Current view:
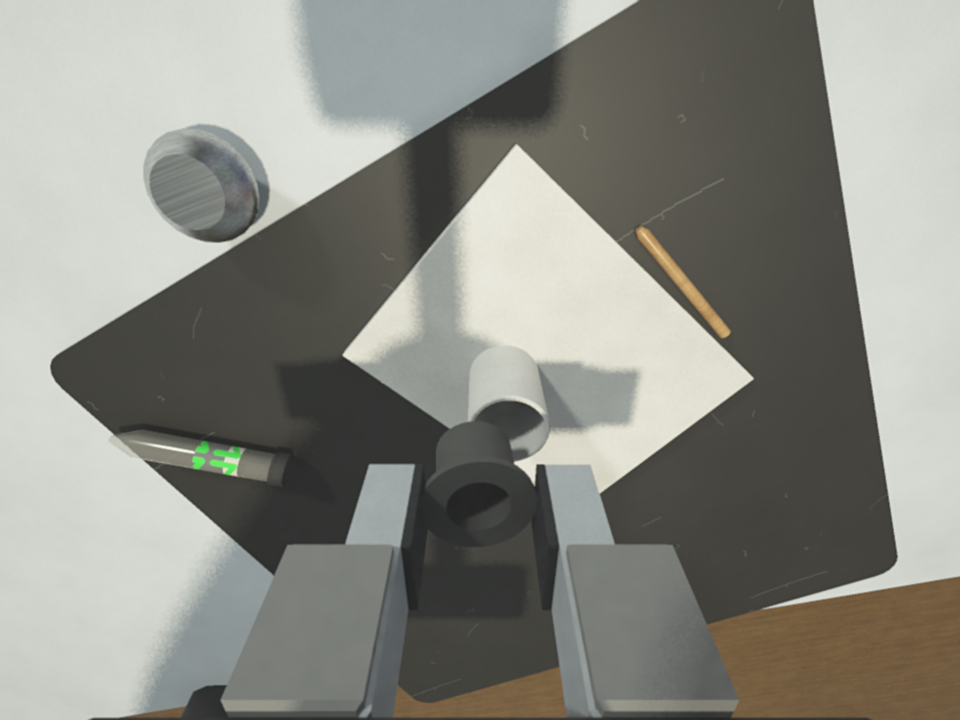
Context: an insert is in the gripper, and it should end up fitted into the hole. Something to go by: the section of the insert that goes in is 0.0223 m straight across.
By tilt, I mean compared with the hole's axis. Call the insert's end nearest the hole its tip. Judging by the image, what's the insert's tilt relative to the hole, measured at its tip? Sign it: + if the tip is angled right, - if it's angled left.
-4°

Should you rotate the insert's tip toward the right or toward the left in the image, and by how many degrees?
Toward the right, 4°

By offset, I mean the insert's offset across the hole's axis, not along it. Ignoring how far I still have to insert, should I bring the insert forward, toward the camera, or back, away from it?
I should bring it forward.

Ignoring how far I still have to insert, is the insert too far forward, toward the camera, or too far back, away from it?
It's too far back.

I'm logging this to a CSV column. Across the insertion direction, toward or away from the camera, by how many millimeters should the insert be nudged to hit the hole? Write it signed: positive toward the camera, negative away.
3.2

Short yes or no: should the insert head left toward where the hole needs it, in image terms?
No
